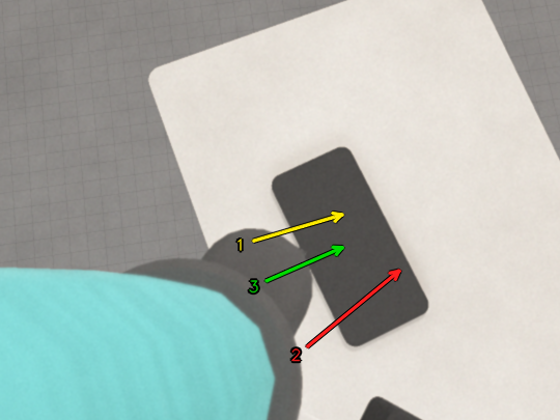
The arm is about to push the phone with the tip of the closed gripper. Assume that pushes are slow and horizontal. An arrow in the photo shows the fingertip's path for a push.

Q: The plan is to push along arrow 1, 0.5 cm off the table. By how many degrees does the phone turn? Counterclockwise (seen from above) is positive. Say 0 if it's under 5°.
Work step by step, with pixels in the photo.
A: The push goes from (253, 240) to (341, 214).
In the photo, it goes mostly right.
The center of mass is at (348, 244).
The push's line passes above the center of mass.
Pushing right, above the center of mass, turns it clockwise.
Answer: -32
